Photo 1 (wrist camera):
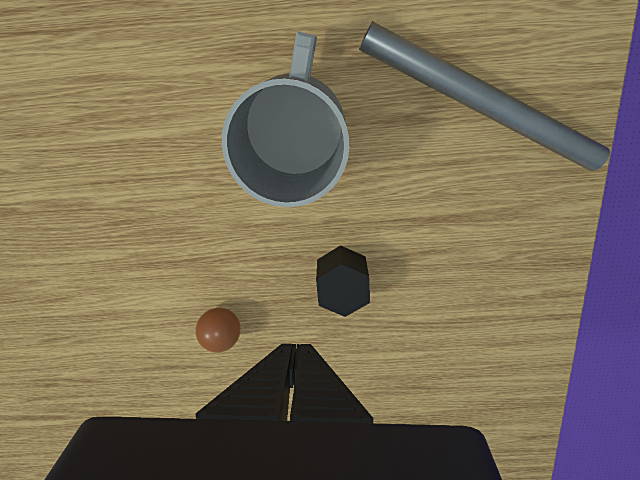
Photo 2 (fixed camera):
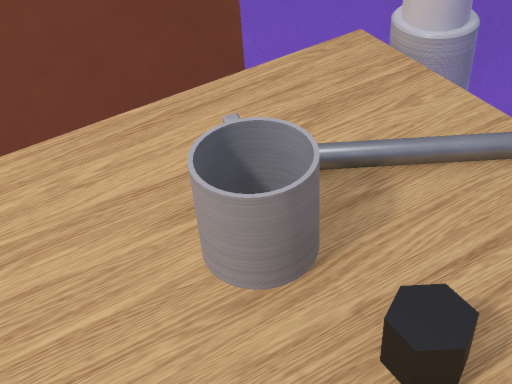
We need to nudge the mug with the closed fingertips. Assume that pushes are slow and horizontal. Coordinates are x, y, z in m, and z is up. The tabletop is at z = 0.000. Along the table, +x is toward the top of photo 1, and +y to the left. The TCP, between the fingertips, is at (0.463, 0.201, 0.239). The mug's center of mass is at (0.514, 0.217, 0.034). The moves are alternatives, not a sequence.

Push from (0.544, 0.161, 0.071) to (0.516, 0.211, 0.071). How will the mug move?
It slides along with almost no turn.

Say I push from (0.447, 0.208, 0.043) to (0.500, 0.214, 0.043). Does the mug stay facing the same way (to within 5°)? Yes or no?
Yes
